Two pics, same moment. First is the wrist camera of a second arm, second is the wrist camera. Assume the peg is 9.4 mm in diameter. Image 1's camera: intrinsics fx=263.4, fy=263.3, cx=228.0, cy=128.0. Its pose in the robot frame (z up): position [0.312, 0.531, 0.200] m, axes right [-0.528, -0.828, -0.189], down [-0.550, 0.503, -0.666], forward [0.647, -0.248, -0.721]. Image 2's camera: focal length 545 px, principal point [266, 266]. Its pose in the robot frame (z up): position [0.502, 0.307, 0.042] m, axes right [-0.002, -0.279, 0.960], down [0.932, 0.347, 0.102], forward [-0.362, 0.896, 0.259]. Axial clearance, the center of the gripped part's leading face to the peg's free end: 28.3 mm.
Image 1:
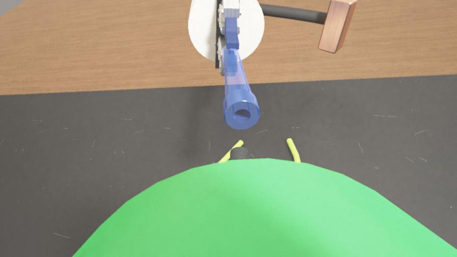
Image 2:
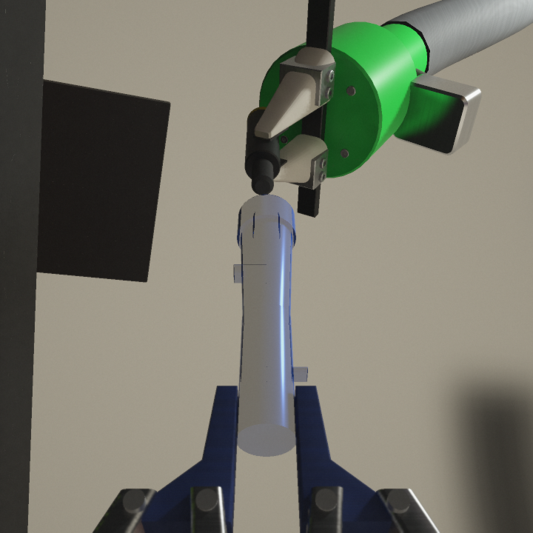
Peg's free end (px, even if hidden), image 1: [239, 151]
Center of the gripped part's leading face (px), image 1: [242, 116]
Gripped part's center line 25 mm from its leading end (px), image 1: [238, 93]
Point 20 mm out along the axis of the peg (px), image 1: [238, 126]
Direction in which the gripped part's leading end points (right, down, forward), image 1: [0.07, 0.63, -0.78]
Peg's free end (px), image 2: [262, 187]
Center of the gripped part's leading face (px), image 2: [266, 217]
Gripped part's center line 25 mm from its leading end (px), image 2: [266, 260]
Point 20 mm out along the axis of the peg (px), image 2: [262, 211]
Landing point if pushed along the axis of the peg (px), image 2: [266, 182]
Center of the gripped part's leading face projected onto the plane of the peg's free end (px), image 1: [243, 149]
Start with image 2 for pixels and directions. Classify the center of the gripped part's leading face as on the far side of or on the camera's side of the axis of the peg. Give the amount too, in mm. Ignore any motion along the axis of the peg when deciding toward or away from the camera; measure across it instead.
2 mm to the camera's side
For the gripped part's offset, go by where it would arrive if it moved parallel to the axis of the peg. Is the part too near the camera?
Yes
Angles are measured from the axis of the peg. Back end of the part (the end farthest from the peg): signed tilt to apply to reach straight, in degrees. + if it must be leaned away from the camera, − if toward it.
-5°
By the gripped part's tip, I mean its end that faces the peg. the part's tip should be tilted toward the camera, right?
no
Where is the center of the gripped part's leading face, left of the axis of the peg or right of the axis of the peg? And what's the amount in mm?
1 mm right
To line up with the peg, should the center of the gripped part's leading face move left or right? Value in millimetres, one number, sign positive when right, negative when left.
-1
